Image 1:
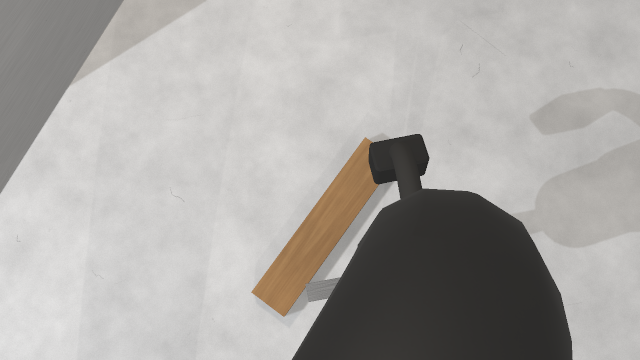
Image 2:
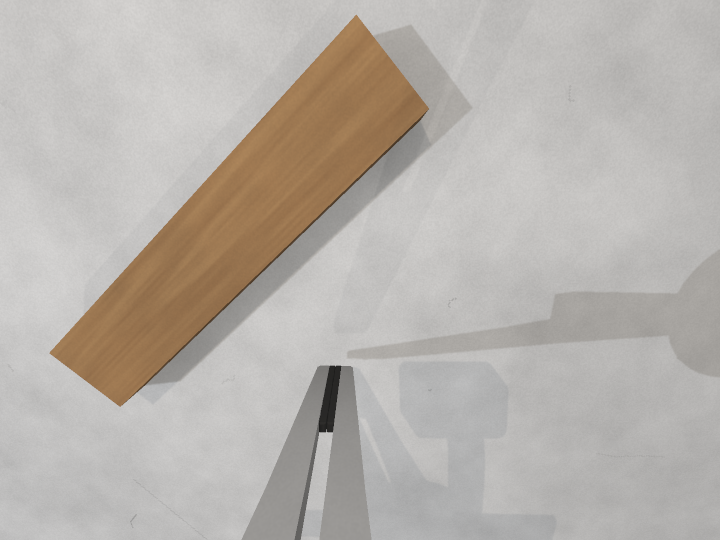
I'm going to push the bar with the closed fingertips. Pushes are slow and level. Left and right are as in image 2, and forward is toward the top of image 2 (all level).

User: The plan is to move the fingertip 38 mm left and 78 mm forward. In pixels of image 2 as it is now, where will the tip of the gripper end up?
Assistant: [228, 182]

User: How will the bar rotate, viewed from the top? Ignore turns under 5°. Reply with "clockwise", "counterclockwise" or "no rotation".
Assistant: counterclockwise
